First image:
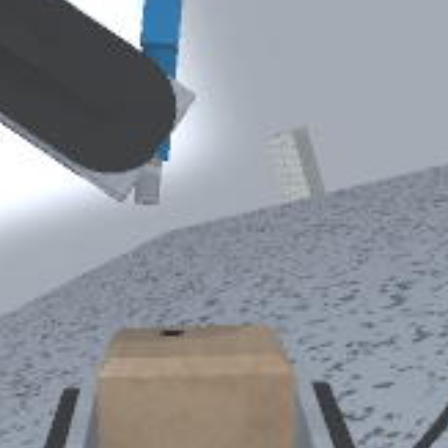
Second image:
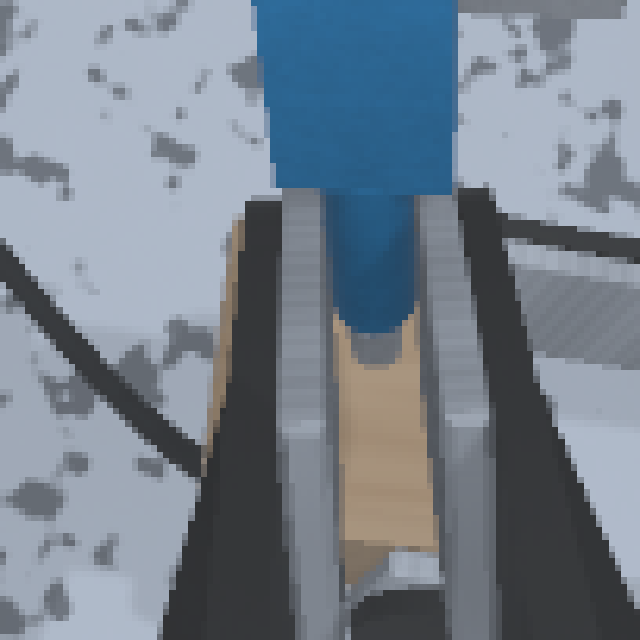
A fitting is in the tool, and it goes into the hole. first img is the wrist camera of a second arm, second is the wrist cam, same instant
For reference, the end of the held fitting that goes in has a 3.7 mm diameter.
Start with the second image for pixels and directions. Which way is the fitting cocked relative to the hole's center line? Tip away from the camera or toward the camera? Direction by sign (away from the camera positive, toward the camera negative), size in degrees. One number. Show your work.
Tip at (376, 346)
30 mm back along its center line: (363, 89)
If it were straight, that would be at (454, 141)
The difference has a component of 26.3 px away from the camera
At about 15.1 px/mm, that's 26.3 / 15.1 = 1.7 mm
Its rear end leans asin(1.7 / 30) = 3° that way, so its tip points toward the camera
Answer: -3
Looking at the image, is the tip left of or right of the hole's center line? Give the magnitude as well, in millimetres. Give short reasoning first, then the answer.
Tip at (376, 346), hole at (294, 403)
Gap along the axis ≈ 21.0 mm
Pushed straight in, it lands at (339, 445)
Its miss has a component of 55.4 px right
Scale that way ≈ 12.42 px/mm
Offset = 55.4 / 12.42 = 4.5 mm
Answer: Right, 4.5 mm
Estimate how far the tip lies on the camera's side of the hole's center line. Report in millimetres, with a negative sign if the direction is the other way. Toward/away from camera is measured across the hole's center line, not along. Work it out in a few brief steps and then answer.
The second image: tip at (376, 346), hole at (294, 403)
The first image: tip at (146, 203), hole at (172, 333)
Let g be the gap along the axis, d the offset away from the second image's camera, and s the offset to the right in the second image
s ≈ 4.5 mm
In the second image it looks 5.5 mm out along the axis: 0.37 g + 0.93 d - 0.04 s = 5.5
In the first image it looks 19.5 mm out along the axis: 0.97 g - 0.06 d - 0.23 s = 19.5
Solving: g = 21.0 mm, d = -2.3 mm
Answer: 2.3
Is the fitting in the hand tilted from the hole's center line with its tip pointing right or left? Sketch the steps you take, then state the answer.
Tip at (376, 346)
30 mm back along its center line: (363, 89)
If it were straight, that would be at (454, 141)
The difference has a component of 102.8 px left
At about 17.76 px/mm, that's 102.8 / 17.76 = 5.8 mm
Its rear end leans asin(5.8 / 30) = 11° that way, so its tip points right
Answer: Right
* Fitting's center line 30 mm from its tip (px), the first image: (163, 14)
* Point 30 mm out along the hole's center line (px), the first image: (166, 143)
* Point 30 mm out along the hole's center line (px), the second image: (342, 244)
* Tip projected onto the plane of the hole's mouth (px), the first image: (150, 339)
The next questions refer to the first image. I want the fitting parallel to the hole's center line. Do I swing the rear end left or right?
Left
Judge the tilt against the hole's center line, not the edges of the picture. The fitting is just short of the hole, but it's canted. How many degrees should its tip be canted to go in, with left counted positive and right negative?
-6°
